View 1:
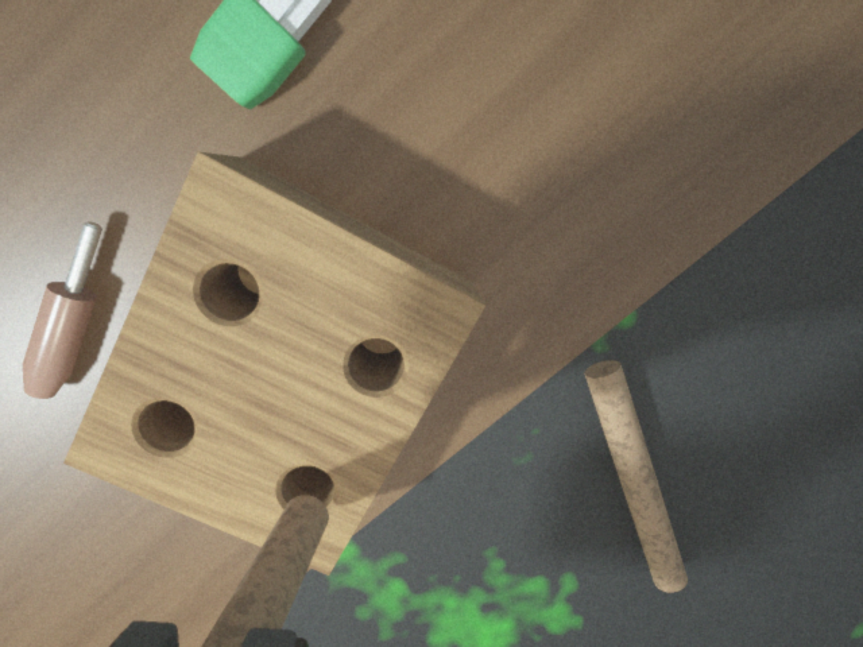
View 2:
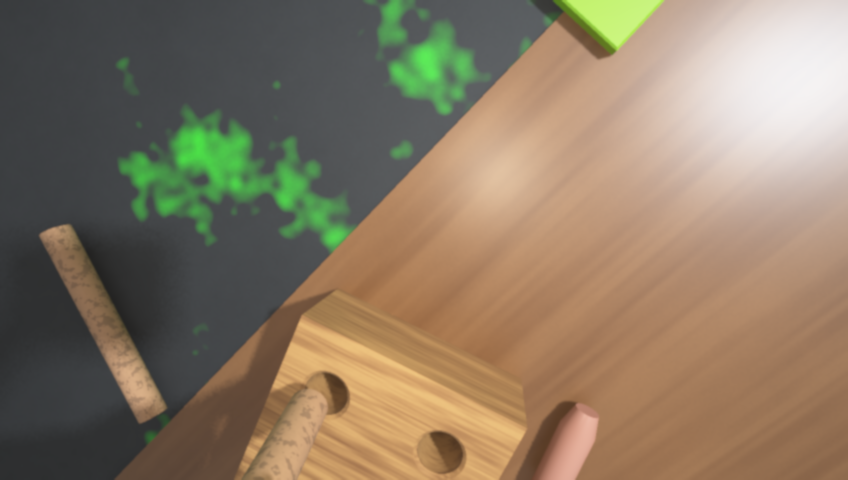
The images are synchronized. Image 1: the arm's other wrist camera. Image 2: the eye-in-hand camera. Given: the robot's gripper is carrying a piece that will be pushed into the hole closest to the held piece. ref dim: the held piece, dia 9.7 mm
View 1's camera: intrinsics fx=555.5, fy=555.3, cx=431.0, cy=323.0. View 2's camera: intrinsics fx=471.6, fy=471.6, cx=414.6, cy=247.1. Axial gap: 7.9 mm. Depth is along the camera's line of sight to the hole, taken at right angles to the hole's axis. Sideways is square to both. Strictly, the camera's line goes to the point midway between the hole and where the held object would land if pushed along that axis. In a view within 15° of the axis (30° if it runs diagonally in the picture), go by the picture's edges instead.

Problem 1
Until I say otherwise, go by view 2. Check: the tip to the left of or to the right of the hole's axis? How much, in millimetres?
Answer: left, 2 mm

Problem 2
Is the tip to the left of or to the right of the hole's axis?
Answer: left

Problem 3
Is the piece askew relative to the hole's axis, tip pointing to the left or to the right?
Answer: left
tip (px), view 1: [306, 515]
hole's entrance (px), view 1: [307, 491]
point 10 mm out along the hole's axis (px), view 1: [299, 517]
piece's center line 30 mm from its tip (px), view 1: [254, 615]
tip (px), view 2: [308, 406]
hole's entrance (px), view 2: [324, 395]
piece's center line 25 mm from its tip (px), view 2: [273, 472]
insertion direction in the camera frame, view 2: [0.17, -0.15, 0.97]
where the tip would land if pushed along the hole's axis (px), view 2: [320, 392]
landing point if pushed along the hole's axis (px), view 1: [312, 495]
